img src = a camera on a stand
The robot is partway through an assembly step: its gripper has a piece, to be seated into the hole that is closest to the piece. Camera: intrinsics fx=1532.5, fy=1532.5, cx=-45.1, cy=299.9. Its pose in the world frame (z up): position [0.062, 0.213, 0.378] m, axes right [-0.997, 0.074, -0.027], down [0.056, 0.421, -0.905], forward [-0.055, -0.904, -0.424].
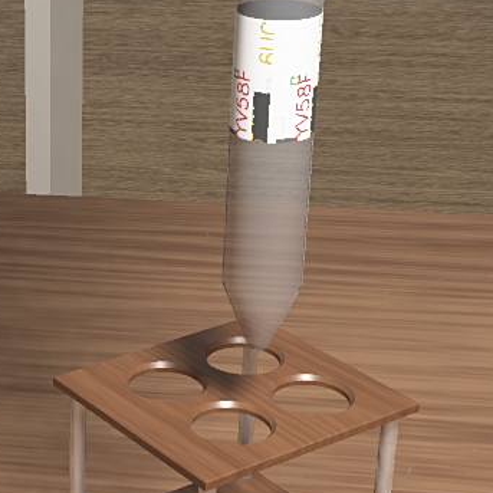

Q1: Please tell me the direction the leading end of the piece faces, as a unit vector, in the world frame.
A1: [0.00, 0.00, -1.00]
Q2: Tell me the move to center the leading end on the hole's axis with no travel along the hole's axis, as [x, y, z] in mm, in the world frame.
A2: [6.6, 0.9, 0.0]
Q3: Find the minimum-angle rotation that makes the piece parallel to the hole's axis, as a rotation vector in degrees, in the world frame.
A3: [0, 0, 0]
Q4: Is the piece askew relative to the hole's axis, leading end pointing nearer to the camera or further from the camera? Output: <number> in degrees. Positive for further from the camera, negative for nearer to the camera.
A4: 0
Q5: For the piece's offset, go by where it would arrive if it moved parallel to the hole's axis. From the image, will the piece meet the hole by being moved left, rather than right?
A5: Yes
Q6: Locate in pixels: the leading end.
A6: [257, 345]
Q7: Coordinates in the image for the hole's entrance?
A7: [231, 422]
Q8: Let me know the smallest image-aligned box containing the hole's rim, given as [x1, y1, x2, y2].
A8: [191, 403, 271, 442]
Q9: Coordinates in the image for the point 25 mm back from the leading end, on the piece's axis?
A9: [263, 264]
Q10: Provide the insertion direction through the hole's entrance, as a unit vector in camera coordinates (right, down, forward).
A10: [0.03, 0.91, 0.42]
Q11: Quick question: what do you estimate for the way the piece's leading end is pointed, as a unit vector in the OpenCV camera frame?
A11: [0.03, 0.91, 0.42]
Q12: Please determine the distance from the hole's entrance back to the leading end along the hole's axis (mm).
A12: 24 mm
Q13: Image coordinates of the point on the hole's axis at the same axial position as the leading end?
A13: [235, 348]
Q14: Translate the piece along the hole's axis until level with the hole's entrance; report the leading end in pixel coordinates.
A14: [253, 419]
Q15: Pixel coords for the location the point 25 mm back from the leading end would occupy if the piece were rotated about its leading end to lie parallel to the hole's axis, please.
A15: [263, 264]
